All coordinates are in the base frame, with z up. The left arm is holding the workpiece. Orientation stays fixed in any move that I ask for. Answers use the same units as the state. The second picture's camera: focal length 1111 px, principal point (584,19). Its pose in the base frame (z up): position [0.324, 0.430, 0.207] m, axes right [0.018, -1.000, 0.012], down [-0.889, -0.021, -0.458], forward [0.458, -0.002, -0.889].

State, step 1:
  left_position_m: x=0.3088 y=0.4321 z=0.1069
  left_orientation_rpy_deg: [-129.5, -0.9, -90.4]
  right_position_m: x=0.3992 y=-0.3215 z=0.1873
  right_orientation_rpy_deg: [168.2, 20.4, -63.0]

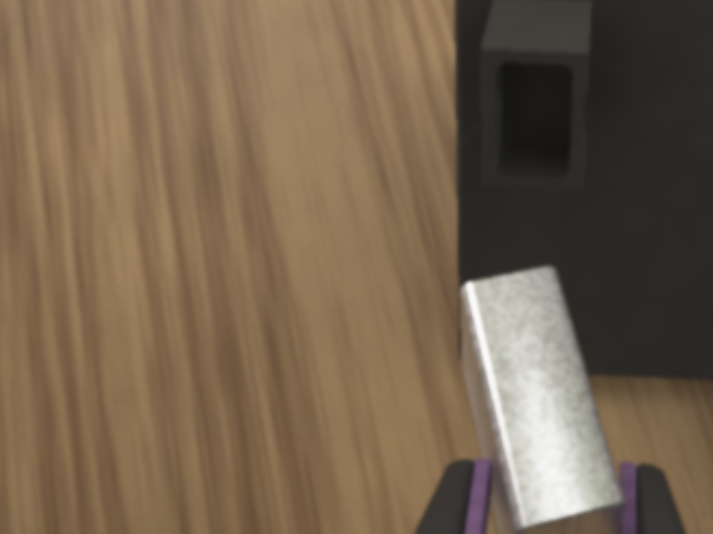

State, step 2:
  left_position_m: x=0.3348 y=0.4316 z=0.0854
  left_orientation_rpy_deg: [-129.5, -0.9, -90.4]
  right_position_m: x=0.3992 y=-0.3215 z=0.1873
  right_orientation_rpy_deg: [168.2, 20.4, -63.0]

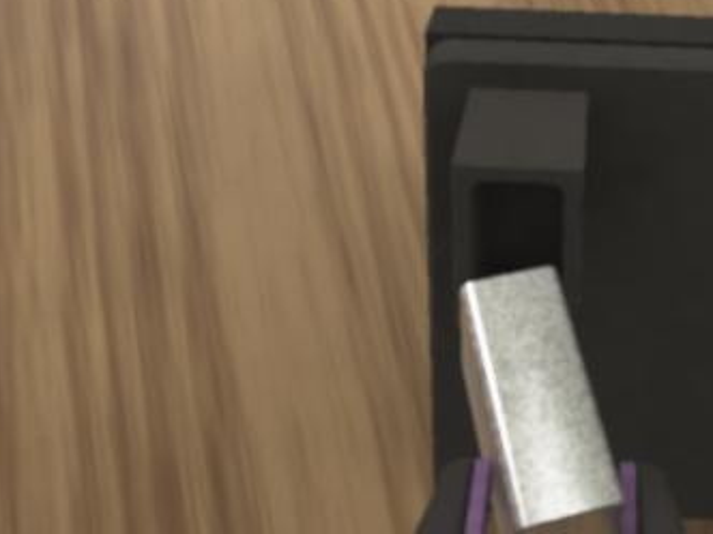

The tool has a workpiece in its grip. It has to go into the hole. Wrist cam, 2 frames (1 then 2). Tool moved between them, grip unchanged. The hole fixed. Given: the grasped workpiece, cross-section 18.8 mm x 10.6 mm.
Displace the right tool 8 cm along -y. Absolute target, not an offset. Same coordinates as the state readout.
x=0.3992 y=-0.4015 z=0.1873
